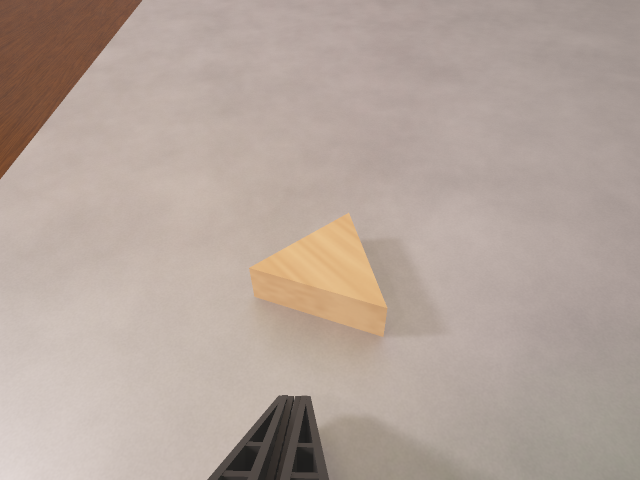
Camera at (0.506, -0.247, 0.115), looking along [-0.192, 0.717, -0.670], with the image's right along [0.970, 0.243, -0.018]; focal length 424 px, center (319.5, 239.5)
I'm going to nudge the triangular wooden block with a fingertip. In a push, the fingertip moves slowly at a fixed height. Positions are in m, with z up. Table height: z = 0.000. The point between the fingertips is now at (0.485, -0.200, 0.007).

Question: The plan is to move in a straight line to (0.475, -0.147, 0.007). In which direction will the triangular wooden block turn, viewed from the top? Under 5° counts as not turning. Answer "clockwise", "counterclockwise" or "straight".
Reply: clockwise
